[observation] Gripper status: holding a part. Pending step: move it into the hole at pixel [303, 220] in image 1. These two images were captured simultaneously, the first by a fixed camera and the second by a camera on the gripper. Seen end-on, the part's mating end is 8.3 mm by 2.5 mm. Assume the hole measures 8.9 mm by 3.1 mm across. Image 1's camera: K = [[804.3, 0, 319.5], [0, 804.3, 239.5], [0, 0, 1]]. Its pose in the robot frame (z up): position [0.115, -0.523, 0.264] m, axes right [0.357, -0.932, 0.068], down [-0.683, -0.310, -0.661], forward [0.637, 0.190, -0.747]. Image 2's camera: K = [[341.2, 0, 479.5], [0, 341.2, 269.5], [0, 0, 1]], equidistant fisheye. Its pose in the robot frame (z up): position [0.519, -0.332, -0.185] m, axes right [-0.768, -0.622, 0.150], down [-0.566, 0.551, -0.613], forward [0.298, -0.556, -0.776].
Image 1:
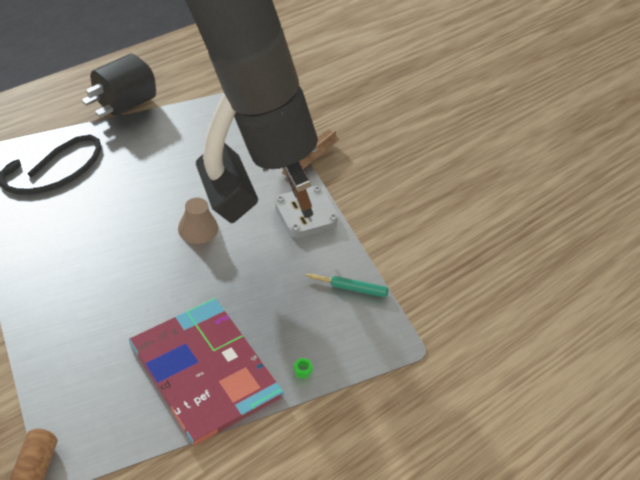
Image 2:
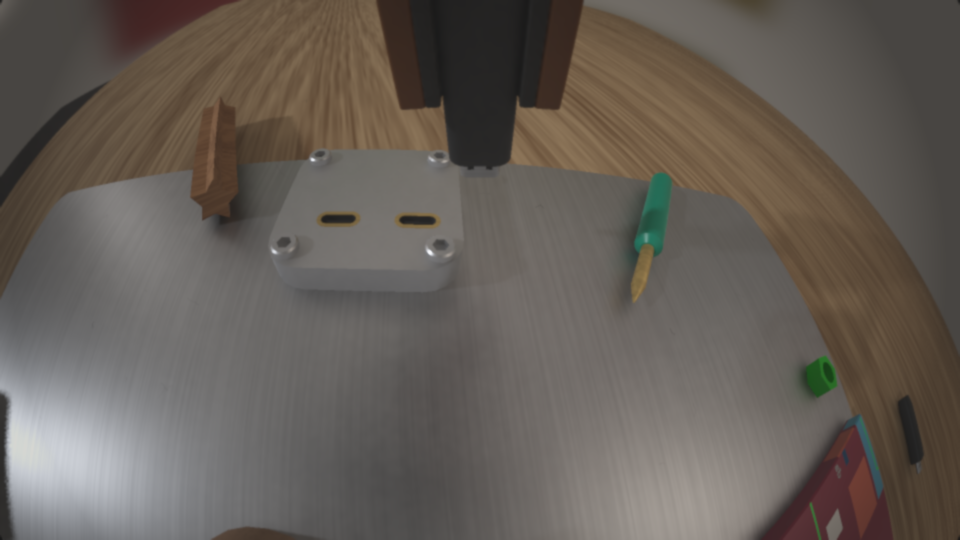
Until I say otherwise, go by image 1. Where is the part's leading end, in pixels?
[309, 219]
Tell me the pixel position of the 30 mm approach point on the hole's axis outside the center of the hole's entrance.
[305, 196]
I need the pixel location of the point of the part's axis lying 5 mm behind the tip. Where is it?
[308, 214]
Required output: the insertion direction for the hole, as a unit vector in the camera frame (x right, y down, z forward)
[-0.07, 0.66, 0.75]
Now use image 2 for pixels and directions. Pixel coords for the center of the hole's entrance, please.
[417, 220]
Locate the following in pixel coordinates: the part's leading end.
[479, 173]
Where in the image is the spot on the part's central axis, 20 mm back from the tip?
[479, 100]
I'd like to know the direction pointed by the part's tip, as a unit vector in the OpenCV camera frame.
[0.00, 0.38, 0.93]
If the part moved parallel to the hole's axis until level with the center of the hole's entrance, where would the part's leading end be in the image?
[470, 223]
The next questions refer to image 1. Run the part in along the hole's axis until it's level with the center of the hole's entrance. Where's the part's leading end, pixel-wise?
[308, 231]
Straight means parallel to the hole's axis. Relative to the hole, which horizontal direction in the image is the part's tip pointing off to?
Right
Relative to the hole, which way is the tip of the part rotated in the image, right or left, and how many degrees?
Right, 18 degrees
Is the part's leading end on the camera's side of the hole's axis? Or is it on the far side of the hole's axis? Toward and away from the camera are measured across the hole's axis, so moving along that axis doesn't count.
Camera's side
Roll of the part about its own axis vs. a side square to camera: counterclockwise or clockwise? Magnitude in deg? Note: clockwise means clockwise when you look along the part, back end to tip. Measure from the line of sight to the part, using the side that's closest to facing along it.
Can't tell exactly from this view: probably between 22 degrees clockwise and 11 degrees counterclockwise. I'd look again from closer, or from another side.
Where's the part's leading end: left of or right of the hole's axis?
Right
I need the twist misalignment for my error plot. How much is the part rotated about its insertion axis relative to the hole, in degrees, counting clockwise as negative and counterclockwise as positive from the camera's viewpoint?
-4°
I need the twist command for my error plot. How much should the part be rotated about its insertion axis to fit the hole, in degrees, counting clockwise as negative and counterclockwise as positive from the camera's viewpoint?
4°
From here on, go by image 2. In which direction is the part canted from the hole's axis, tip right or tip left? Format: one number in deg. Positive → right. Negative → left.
+8
